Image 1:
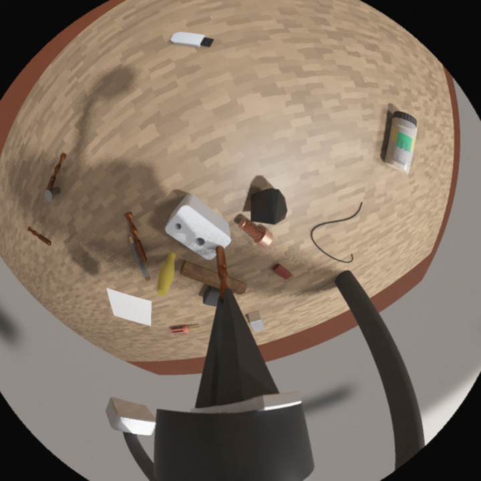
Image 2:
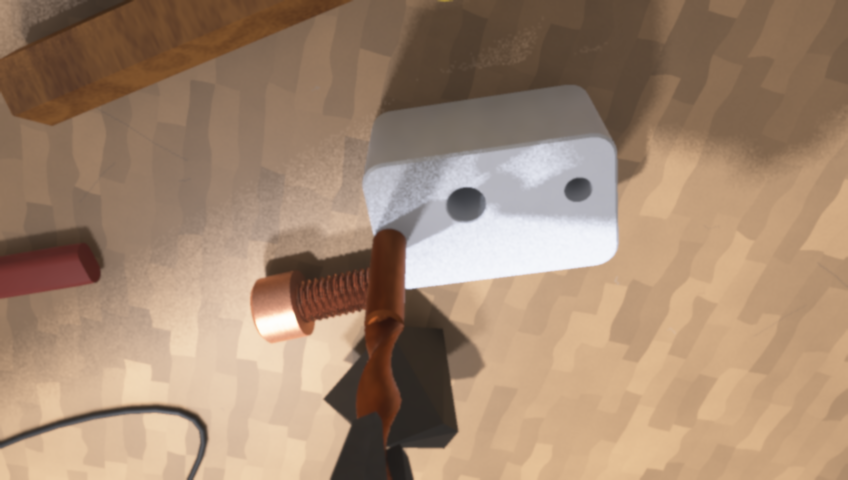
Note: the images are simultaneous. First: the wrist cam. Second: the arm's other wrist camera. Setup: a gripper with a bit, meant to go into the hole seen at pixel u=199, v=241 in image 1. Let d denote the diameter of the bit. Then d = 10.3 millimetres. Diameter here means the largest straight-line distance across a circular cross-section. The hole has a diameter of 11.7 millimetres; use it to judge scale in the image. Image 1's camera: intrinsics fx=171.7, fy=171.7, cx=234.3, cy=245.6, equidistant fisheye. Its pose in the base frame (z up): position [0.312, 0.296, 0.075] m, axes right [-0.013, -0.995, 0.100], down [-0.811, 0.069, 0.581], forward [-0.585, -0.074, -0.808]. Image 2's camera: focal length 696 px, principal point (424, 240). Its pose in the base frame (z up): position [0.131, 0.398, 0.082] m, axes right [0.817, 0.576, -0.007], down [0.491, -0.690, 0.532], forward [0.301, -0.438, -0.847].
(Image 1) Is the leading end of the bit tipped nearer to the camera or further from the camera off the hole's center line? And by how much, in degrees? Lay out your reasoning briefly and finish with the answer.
If it were straight, the bit would be seen about 36° from end-on
It's seen about 34° from end-on
Its back end leans 36 - 34 = 2° nearer to the camera, so its leading end points further from the camera
=> Further, 2°
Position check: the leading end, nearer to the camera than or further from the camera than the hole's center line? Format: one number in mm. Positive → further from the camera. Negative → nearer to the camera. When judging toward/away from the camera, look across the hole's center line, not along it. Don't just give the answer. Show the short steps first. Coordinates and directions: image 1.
Image 1: leading end at (219, 248), hole at (199, 241)
Image 2: leading end at (389, 240), hole at (466, 205)
Let g be the gap along the axis, d the offset away from image 1's camera, and s the offset to the right in image 1
s ≈ 24.4 mm
In image 1 it looks 5.3 mm out along the axis: 0.56 g + 0.82 d - 0.09 s = 5.3
In image 2 it looks 8.5 mm out along the axis: 0.49 g - 0.65 d + 0.58 s = 8.5
Solving: g = 0.3 mm, d = 8.9 mm
=> +8.9
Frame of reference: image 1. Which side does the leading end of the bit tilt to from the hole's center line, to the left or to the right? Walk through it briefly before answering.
Leading end at (219, 248)
50 mm back along its center line: (223, 276)
If it were straight, that would be at (221, 277)
The difference has a component of 1.8 px to the right
At about 0.99 px/mm, that's 1.8 / 0.99 = 1.8 mm
Its back end leans asin(1.8 / 50) = 2° that way, so its leading end points to the left
=> Left
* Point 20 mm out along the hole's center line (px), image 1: (198, 251)
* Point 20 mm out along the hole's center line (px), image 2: (469, 241)
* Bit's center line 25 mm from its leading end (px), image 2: (386, 293)
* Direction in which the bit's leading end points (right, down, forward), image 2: [0.00, -0.58, 0.81]
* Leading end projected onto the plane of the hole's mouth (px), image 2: (389, 239)
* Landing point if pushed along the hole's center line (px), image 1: (219, 248)
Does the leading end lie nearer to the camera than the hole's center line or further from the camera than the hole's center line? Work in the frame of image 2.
Further
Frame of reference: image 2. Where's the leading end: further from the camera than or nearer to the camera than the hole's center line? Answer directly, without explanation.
Further
